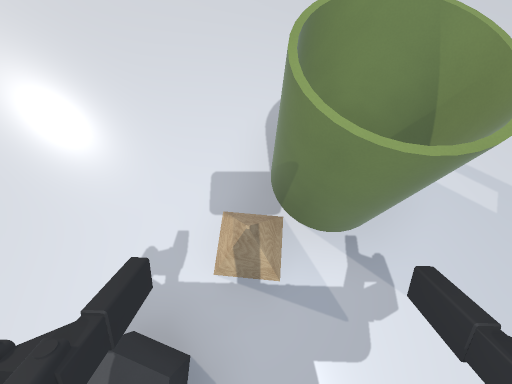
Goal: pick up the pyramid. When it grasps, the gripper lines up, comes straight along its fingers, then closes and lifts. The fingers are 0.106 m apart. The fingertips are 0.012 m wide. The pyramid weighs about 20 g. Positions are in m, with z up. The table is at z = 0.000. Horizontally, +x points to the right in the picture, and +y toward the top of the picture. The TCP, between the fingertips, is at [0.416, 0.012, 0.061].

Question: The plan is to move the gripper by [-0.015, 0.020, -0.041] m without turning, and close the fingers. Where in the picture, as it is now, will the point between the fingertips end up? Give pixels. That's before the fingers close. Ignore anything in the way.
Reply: [247, 245]

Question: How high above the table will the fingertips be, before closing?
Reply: 0.020 m

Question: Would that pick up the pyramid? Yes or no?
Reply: Yes

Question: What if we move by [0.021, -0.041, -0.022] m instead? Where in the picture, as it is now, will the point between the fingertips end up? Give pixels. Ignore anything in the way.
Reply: [327, 379]

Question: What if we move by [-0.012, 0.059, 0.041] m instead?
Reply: [249, 91]
